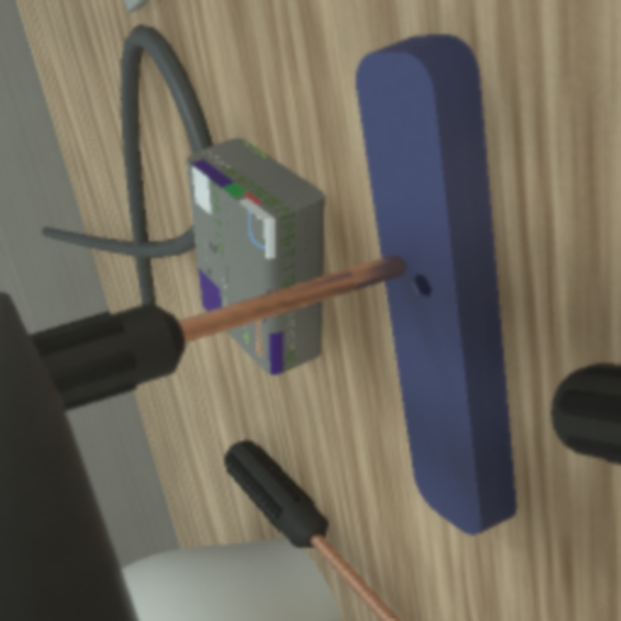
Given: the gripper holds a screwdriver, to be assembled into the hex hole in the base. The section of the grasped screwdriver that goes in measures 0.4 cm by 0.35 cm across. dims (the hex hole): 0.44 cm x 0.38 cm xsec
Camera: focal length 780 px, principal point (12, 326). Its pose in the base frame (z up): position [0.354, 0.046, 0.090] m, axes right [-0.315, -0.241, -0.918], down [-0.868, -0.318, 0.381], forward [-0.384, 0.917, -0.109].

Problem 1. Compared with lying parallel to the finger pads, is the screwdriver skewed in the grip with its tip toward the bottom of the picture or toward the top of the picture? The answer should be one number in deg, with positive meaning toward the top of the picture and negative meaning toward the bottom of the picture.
-5.4

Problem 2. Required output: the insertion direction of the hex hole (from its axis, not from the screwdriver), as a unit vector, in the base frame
[0.00, 0.00, -1.00]

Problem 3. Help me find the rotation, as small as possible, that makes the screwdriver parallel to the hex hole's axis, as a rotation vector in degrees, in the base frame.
[2, -5, 0]

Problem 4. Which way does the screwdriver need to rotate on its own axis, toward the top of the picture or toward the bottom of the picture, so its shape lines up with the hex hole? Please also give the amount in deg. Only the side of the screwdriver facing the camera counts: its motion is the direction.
Unclear from this view: somewhere between 34.0° up and 6.0° down. I'd look again from closer, or from another side.

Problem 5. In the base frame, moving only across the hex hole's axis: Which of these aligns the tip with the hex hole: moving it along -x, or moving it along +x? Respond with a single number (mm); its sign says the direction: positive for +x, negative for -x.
-3.0

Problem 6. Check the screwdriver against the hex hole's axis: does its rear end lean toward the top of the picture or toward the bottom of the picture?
up

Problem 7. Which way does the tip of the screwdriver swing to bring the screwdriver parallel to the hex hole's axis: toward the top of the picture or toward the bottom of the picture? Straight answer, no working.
up

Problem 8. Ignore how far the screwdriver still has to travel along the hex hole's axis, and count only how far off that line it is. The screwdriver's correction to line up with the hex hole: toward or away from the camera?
Toward

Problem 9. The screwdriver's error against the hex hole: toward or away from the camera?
Away

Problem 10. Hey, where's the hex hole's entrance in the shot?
(421, 285)

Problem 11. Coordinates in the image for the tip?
(399, 264)

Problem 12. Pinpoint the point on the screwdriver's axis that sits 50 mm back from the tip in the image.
(133, 346)

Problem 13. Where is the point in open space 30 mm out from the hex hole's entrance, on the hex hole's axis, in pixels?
(267, 352)

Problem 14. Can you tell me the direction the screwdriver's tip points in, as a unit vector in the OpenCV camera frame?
[0.95, -0.28, 0.11]

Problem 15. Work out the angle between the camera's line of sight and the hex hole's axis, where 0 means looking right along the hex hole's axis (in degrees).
57.3°

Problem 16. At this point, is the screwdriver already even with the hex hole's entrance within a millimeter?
yes

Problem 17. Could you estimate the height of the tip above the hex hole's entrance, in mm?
0.3 mm

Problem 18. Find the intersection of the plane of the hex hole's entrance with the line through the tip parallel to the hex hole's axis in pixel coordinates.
(401, 264)

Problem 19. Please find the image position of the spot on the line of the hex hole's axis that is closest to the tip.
(419, 286)

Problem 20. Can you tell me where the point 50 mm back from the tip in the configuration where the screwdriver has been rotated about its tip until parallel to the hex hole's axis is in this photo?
(143, 375)
